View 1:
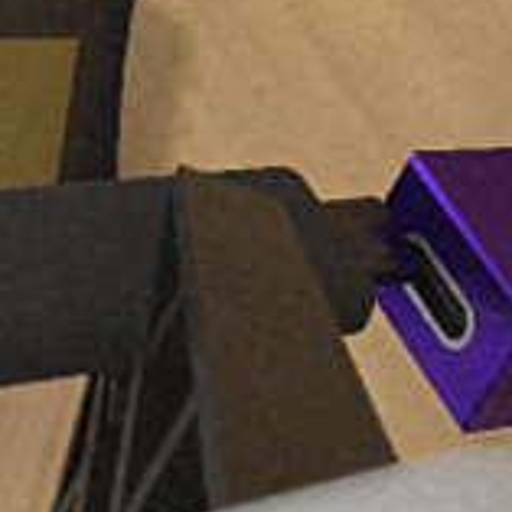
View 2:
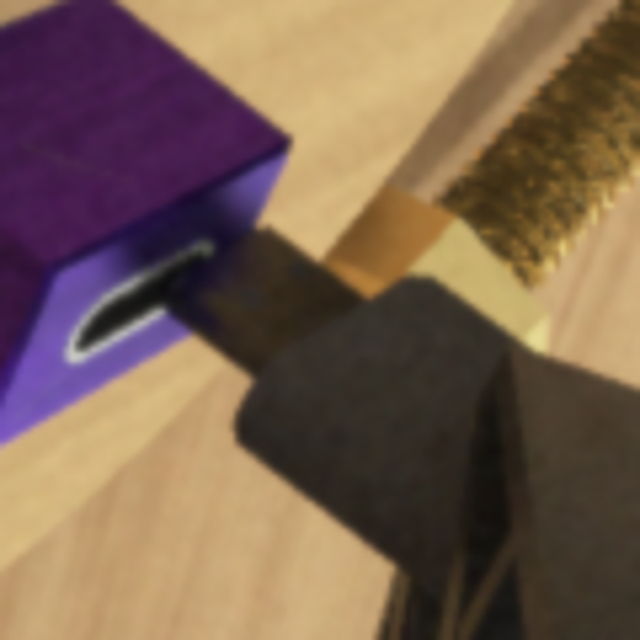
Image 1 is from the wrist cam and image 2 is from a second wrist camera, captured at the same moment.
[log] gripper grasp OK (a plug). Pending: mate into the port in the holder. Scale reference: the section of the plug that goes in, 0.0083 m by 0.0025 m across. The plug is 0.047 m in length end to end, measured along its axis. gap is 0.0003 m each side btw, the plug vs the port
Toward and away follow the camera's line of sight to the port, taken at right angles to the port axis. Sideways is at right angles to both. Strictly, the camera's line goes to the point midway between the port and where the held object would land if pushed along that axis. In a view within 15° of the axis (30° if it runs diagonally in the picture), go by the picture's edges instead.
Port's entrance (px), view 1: (433, 290)
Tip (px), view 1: (396, 238)
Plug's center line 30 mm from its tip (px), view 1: (50, 278)
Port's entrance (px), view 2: (140, 300)
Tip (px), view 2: (213, 264)
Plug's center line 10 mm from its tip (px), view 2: (379, 388)
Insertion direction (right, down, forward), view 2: [-0.78, -0.56, 0.27]
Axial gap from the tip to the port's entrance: 0.2 mm
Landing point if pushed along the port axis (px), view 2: (210, 262)
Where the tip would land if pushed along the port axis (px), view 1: (398, 238)

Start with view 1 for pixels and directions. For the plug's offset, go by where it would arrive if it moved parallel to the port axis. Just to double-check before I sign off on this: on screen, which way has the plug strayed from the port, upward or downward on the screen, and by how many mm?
Upward, 4.0 mm

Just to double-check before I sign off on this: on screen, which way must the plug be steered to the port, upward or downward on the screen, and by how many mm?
Downward, 4.0 mm

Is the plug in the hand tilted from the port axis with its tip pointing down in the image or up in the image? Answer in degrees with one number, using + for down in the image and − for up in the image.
-2

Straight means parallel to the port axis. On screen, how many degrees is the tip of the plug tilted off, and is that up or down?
2°, up

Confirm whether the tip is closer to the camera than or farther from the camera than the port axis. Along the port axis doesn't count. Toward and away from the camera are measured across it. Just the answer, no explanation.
Farther

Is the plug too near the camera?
No

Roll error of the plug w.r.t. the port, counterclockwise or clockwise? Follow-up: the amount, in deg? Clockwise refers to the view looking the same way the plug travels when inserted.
0 degrees
